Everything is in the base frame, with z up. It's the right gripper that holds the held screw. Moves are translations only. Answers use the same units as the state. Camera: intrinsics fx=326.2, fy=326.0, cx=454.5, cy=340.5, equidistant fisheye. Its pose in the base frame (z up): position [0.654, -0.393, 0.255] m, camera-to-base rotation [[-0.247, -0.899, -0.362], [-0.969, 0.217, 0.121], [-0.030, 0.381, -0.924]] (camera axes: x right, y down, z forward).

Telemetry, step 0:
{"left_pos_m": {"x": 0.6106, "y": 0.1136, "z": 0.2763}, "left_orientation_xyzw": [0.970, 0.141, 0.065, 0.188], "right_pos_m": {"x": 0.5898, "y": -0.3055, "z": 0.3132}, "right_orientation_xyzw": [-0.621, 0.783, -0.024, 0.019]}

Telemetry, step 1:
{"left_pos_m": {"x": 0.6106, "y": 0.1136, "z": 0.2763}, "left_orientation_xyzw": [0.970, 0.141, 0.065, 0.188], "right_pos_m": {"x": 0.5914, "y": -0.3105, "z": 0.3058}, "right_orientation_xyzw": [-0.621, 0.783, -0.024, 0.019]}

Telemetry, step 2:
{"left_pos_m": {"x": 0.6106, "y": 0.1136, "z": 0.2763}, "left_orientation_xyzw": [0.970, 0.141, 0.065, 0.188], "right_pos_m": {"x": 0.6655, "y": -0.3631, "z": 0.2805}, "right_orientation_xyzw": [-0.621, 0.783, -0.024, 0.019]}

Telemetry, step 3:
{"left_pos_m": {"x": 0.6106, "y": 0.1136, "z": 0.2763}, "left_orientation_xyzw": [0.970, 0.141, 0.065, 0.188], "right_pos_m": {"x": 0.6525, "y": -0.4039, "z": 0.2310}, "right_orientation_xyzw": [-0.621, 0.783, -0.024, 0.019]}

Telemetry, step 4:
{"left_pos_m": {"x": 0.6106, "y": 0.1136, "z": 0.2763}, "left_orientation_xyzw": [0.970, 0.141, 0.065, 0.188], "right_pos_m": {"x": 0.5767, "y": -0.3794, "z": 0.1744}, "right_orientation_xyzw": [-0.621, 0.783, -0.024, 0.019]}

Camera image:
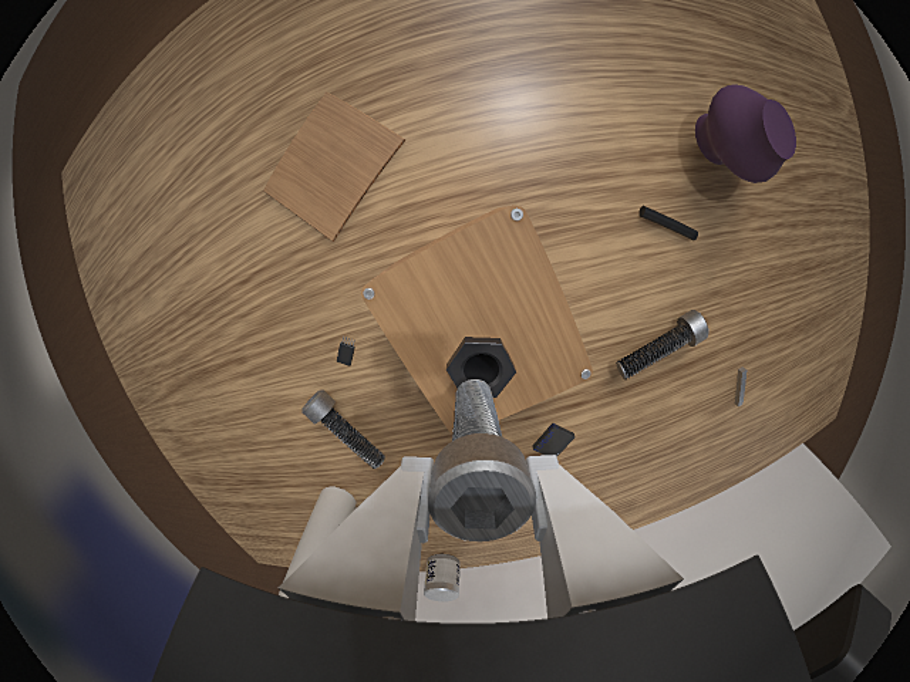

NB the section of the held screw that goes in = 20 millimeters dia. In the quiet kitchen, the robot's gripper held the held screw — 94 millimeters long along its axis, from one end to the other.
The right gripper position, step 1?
{"x": 0.5914, "y": -0.3105, "z": 0.3058}
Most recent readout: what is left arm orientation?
[0.970, 0.141, 0.065, 0.188]
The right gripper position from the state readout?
{"x": 0.5767, "y": -0.3794, "z": 0.1744}
